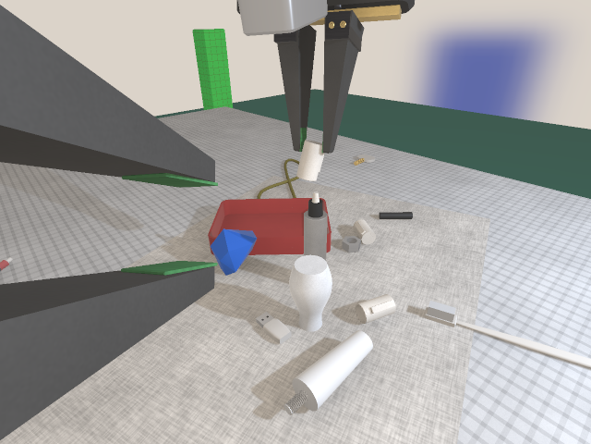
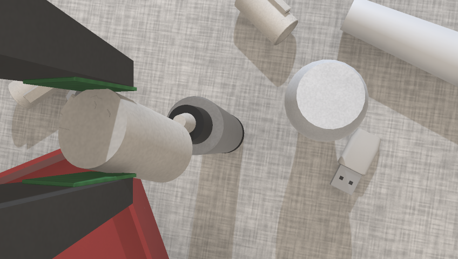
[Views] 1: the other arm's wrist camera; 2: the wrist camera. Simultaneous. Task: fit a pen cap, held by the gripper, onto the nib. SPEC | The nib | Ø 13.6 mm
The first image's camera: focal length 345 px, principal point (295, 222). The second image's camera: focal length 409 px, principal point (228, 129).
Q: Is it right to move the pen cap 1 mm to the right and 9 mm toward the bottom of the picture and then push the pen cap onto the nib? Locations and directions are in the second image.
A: Not yet. That move goes the wrong way. Swing the pen cap's tail end 13.8° to the right and 9.9° toward the bottom of the picture, pivoting on its leading end. Shift the pen cap 1 mm to the right and 9 mm toward the top of the picture. Then push it straight on.
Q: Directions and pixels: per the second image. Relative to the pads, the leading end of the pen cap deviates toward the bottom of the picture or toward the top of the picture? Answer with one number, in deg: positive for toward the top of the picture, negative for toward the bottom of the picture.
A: -11.8
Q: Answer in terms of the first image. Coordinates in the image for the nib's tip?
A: (315, 192)
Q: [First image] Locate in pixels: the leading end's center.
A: (306, 178)
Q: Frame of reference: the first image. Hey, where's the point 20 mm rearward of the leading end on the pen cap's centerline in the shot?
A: (312, 155)
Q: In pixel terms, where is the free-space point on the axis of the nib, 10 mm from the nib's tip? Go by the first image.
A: (315, 181)
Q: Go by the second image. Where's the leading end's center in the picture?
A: (164, 151)
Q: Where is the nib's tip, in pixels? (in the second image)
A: (179, 121)
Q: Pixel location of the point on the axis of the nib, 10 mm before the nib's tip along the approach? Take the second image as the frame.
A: (170, 119)
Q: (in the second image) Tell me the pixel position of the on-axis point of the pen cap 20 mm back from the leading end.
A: (121, 136)
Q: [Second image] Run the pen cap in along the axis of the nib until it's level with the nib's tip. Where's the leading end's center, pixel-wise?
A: (175, 150)
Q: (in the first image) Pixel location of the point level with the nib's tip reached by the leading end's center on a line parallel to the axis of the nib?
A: (306, 190)
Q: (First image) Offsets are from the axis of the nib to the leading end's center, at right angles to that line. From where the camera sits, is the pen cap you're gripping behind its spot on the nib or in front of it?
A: Behind
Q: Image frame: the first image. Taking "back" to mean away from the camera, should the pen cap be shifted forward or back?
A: forward
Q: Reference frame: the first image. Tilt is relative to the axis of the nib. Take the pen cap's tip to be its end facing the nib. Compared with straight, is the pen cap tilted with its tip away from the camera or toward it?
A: It's tilted with its tip toward the camera.
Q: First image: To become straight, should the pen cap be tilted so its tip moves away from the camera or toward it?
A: It should be tilted so its tip moves away from the camera.
